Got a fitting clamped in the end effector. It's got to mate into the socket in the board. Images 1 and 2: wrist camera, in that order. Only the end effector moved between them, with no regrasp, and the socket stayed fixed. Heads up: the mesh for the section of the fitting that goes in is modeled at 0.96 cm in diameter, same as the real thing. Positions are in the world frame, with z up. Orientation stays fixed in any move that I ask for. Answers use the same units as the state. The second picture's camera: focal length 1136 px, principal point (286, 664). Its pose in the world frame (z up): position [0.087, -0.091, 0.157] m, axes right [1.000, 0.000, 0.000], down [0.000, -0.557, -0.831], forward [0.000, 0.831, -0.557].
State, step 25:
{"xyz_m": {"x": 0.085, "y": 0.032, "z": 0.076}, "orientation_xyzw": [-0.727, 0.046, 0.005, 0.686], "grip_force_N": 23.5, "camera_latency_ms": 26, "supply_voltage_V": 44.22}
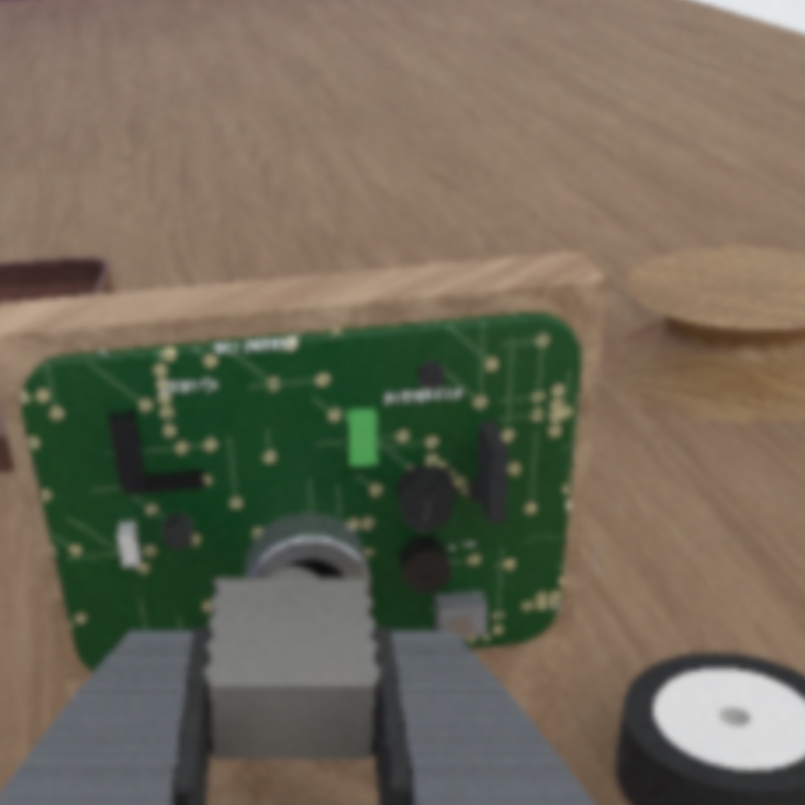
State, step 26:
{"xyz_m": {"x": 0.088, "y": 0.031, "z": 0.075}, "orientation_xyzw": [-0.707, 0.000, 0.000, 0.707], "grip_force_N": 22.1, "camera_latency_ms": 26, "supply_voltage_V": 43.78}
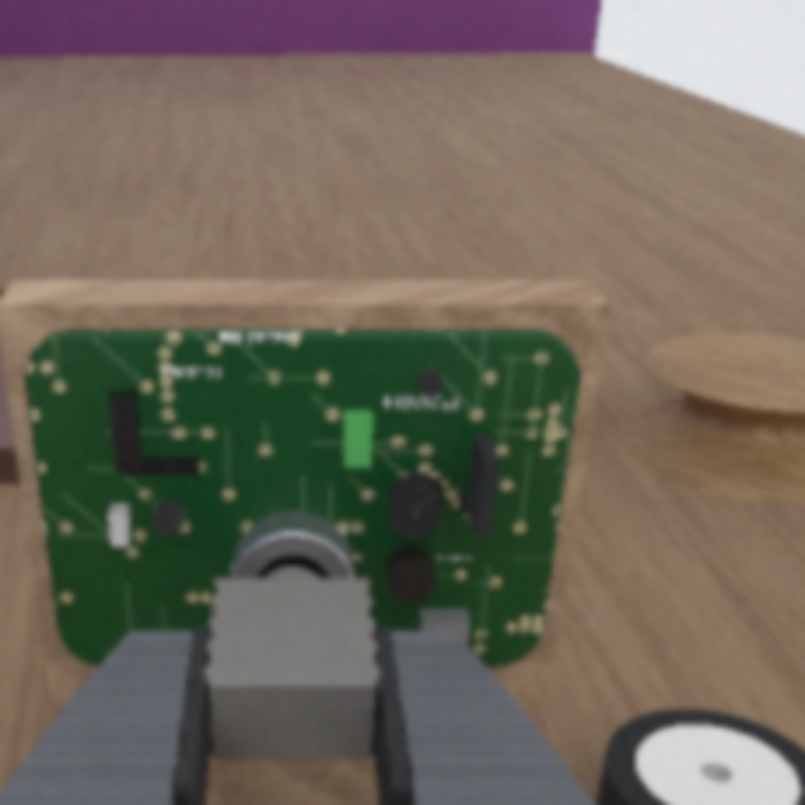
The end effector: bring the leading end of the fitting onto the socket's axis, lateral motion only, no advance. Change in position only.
{"x": 0.000, "y": 0.000, "z": 0.000}

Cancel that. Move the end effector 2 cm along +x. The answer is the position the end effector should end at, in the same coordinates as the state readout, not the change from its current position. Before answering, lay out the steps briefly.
Now at {"x": 0.088, "y": 0.031, "z": 0.075}
Move by {"x": 0.020, "y": 0.000, "z": 0.000}
x: 0.088 + 0.020 = 0.108
y: 0.031 + 0.000 = 0.031
z: 0.075 + 0.000 = 0.075
Answer: {"x": 0.108, "y": 0.031, "z": 0.075}

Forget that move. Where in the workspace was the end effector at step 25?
{"x": 0.085, "y": 0.032, "z": 0.076}
